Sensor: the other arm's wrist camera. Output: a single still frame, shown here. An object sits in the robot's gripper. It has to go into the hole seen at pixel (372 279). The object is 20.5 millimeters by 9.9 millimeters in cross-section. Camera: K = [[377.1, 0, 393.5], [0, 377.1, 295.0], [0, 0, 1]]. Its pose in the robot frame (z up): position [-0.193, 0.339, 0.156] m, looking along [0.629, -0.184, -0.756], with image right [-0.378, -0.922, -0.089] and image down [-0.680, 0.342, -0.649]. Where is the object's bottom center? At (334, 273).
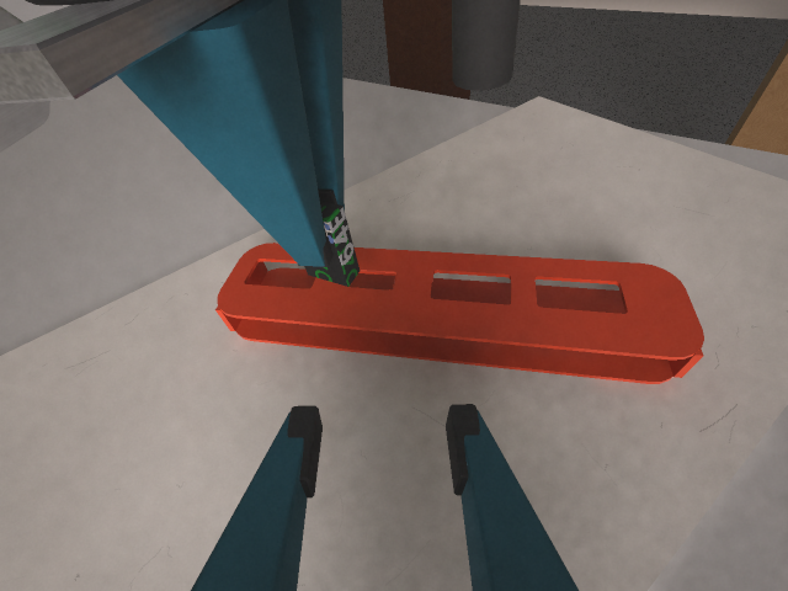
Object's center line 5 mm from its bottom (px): (331, 264)
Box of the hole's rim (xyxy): [348, 270, 396, 289]
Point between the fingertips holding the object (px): (323, 243)
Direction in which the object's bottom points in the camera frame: [0.12, 0.66, 0.74]
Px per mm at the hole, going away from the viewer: 1.5
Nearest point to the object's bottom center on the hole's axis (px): (365, 244)
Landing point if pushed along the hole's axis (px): (344, 307)
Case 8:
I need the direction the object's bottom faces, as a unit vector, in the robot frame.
[-0.02, -0.02, -1.00]
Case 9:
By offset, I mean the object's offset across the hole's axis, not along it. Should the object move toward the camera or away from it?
away
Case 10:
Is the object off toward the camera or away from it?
toward
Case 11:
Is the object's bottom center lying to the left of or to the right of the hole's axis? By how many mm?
16.2 mm left
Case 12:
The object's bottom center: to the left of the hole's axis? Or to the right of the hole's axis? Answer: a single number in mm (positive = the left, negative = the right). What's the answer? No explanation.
16.2
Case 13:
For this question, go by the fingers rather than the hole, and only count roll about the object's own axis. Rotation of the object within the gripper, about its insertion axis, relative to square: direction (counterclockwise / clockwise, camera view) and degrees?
clockwise, 16°
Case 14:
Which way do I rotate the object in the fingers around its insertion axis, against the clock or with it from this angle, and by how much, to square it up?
Against the clock, 16°
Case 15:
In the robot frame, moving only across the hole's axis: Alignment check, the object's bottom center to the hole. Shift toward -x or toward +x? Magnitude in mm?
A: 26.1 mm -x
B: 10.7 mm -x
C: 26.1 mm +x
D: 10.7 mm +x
D
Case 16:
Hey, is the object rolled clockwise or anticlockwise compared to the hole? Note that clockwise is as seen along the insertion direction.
Clockwise
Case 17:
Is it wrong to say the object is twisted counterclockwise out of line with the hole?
Yes
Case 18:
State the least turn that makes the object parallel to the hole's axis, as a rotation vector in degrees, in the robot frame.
[1, -1, 0]
